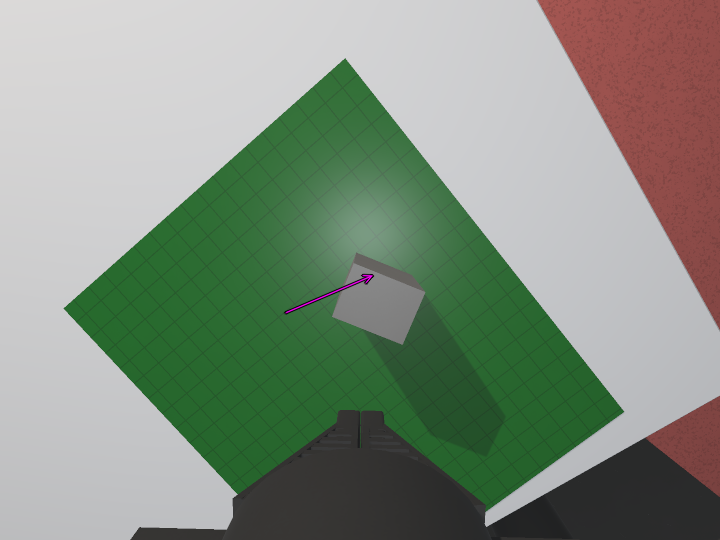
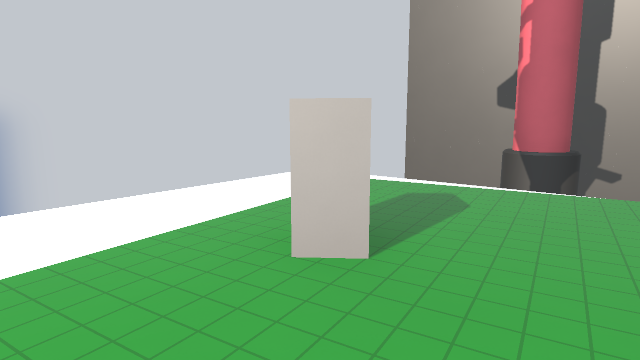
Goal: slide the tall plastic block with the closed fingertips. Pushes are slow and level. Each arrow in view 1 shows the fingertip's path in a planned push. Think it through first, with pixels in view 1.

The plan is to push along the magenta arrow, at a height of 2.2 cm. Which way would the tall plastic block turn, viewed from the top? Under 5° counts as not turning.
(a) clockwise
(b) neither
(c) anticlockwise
Center of mass: (376, 293)
Path: (285, 312) to (371, 276)
Looking along the push, its line passes 1.0 cm left of the center of mass.
Pushing on the left turns it clockwise.
Answer: a
